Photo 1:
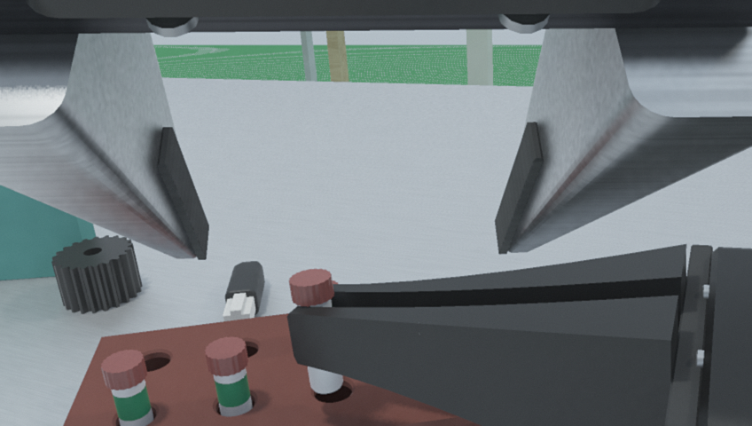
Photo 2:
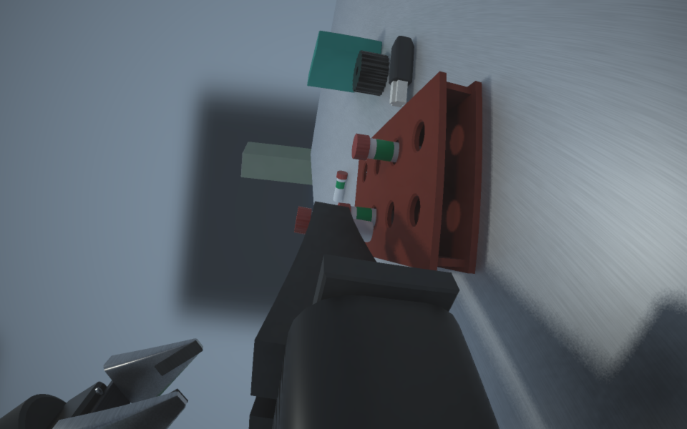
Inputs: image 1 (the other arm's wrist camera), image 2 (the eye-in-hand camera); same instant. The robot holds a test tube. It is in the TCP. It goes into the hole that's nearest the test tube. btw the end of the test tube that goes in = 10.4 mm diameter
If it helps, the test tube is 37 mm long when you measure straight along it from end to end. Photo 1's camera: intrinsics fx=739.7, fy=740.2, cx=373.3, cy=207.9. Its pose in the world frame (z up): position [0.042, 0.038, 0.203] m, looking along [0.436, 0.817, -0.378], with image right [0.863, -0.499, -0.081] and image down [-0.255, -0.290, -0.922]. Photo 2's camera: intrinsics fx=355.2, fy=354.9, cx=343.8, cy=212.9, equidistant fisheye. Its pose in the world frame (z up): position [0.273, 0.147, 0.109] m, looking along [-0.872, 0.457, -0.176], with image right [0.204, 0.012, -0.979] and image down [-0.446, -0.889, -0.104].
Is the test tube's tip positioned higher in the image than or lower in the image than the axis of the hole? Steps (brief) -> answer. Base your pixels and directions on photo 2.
Tip at (370, 232), hole at (389, 214)
Gap along the axis ≈ 8.5 mm
Pushed straight in, it lands at (387, 233)
Its miss has a component of 19.2 px toward the bottom of the picture
Scale that way ≈ 1.99 px/mm
Offset = 19.2 / 1.99 = 9.6 mm
So: Lower
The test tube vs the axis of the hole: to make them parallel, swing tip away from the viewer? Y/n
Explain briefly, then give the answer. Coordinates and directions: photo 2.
If it were straight, the test tube would be seen about 75° from end-on
It's seen about 77° from end-on
Its back end leans 77 - 75 = 2° away from the viewer, so its tip points toward the viewer
So: Yes
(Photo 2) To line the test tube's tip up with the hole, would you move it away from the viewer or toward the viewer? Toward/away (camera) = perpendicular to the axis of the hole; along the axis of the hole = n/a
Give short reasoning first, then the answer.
Photo 2: tip at (370, 232), hole at (389, 214)
Photo 1: tip at (327, 385), hole at (332, 389)
Let g be the gap along the axis, d the offset away from photo 2's camera, and s the offset downward in photo 2
s ≈ 9.7 mm
In photo 2 it looks 8.3 mm out along the axis: 0.95 g + 0.3 d - 0.01 s = 8.3
In photo 1 it looks -1.6 mm across the axis (right is positive): -1.0 d - 0.07 s = -1.6
Solving: g = 8.5 mm, d = 0.9 mm
So: Toward
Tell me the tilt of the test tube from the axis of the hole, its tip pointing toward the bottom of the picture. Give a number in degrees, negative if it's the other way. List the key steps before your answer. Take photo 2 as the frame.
Tip at (370, 232)
30 mm back along its center line: (311, 222)
If it were straight, that would be at (310, 226)
The difference has a component of 4.2 px toward the top of the picture
At about 2.06 px/mm, that's 4.2 / 2.06 = 2.0 mm
Its back end leans asin(2.0 / 30) = 4° that way, so its tip points toward the bottom of the picture
So: 4
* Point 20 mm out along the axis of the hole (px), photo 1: (326, 337)
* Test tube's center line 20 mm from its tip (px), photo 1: (318, 328)
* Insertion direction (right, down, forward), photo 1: [0.08, 0.92, 0.38]
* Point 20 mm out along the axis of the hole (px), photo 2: (350, 210)
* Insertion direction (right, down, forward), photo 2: [0.98, 0.10, 0.18]
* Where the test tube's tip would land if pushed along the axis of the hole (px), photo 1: (330, 407)
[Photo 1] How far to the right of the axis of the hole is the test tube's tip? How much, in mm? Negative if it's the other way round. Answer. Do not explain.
-1.6
